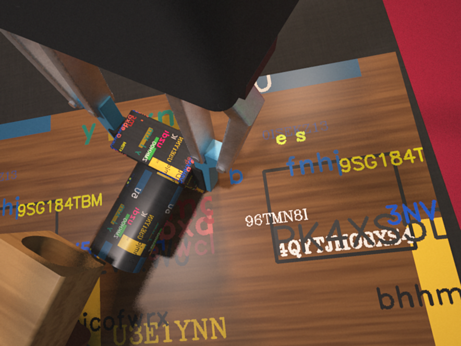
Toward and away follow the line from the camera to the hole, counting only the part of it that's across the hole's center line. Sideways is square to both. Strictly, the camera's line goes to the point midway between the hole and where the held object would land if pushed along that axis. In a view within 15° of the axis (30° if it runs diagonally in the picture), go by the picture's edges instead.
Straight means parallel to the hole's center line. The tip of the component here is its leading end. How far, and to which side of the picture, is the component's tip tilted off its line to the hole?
2° to the left

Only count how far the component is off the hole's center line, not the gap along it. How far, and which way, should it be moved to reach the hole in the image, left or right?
36.2 mm left

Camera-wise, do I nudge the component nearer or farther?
nearer

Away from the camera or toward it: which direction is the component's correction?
Toward the camera.
